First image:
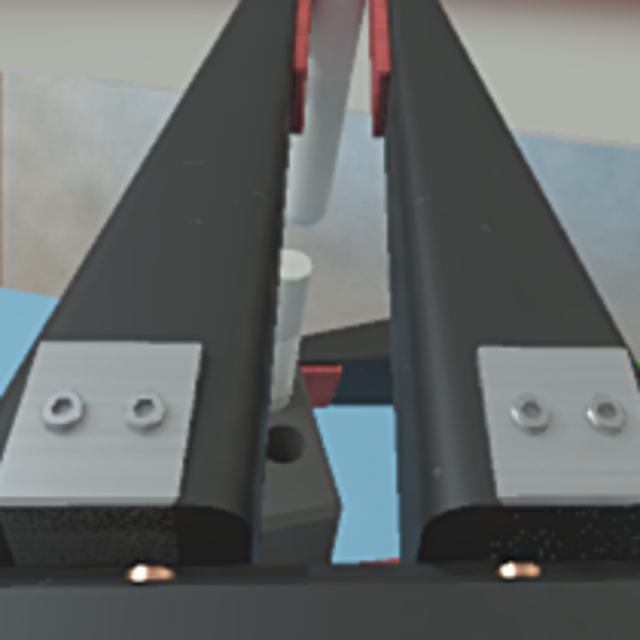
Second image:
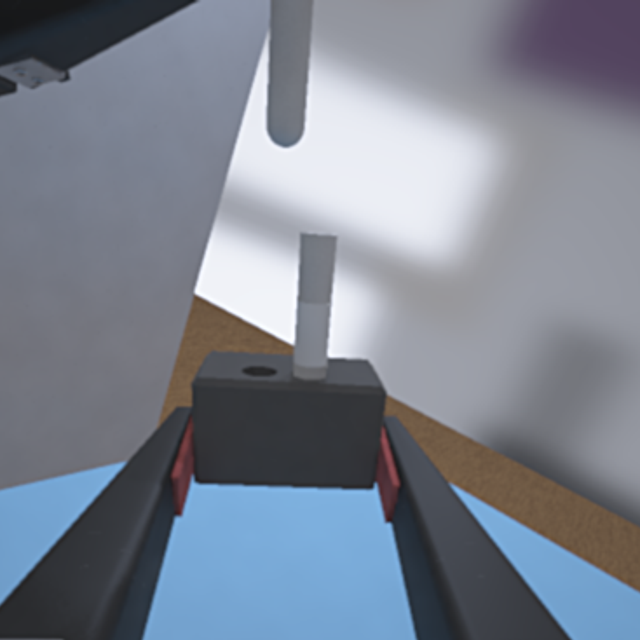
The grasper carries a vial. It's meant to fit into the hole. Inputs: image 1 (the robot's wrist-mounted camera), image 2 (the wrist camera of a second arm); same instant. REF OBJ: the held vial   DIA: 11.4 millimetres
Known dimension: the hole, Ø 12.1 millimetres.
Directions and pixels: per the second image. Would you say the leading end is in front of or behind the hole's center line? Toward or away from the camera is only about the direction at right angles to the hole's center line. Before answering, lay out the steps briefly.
The second image: leading end at (284, 147), hole at (259, 371)
The first image: leading end at (301, 221), hole at (282, 444)
Let g be the gap along the axis, d the offset away from the second image's camera, and s the offset to the right in the second image
s ≈ 5.3 mm
In the second image it looks 65.4 mm out along the axis: 0.95 g + 0.3 d = 65.4
In the first image it looks -4.4 mm across the axis (right is positive): -0.93 d - 0.38 s = -4.4
Solving: g = 68.0 mm, d = 2.6 mm
Answer: Behind
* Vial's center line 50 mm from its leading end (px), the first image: (333, 31)
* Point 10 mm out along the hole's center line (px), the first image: (287, 416)
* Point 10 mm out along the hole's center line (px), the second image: (260, 342)
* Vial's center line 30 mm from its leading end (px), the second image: (291, 21)
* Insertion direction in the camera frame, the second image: [-0.07, 0.92, 0.38]
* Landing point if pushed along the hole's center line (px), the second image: (275, 369)
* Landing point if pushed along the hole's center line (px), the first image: (268, 429)
